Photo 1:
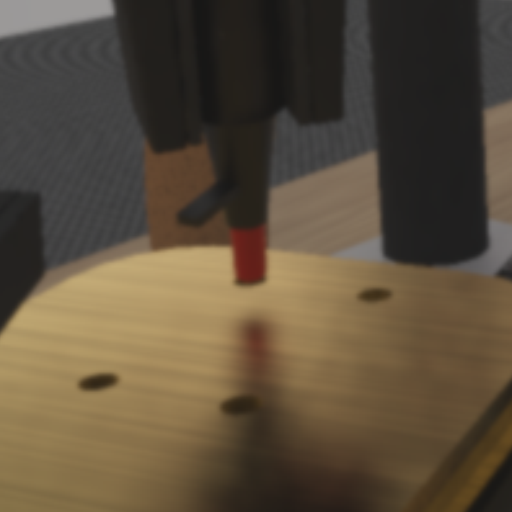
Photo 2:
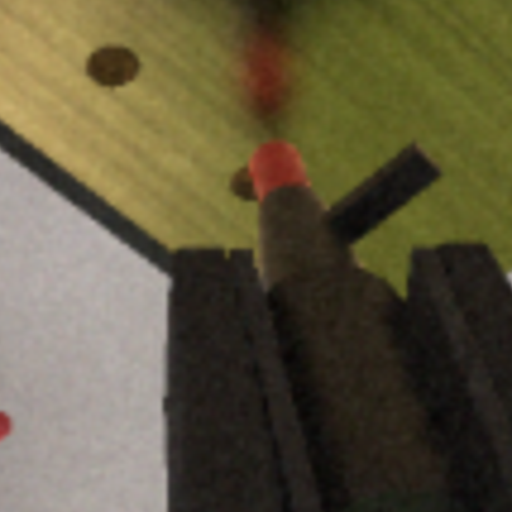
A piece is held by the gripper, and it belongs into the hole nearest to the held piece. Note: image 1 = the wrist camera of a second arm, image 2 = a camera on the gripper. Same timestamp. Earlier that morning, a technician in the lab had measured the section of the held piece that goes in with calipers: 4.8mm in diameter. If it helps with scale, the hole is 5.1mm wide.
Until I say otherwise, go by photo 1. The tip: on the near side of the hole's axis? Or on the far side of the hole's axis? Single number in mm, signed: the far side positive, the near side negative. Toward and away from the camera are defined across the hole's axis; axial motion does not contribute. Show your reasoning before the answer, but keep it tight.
Photo 1: tip at (251, 272), hole at (250, 280)
Photo 2: tip at (274, 161), hole at (256, 182)
Let g be the gap along the axis, d the offset away from photo 1's camera, and s the offset to the right in photo 1
s ≈ 0.2 mm
In photo 1 it looks 1.0 mm out along the axis: 0.94 g + 0.35 d = 1.0
In photo 2 it looks -1.7 mm out along the axis: 0.68 g + 0.68 d - 0.28 s = -1.7
Solving: g = 3.1 mm, d = -5.5 mm
=> -5.5
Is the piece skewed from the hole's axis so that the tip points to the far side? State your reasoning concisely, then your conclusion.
If it were straight, the piece would be seen about 70° from end-on
It's seen about 60° from end-on
Its back end leans 70 - 60 = 10° to the near side, so its tip points to the far side
=> Yes
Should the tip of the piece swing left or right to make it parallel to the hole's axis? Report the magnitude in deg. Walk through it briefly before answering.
Tip at (251, 272)
30 mm back along its center line: (235, 77)
If it were straight, that would be at (237, 67)
The difference has a component of 2.4 px left
At about 7.4 px/mm, that's 2.4 / 7.4 = 0.3 mm
Its back end leans asin(0.3 / 30) = 1° that way, so its tip points right
=> 1 degree left
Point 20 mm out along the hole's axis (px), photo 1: (241, 148)
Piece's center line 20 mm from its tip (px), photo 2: (314, 288)
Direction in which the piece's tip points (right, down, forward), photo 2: [0.01, -0.45, 0.89]
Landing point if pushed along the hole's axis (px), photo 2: (271, 139)
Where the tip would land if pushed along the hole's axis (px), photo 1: (252, 294)
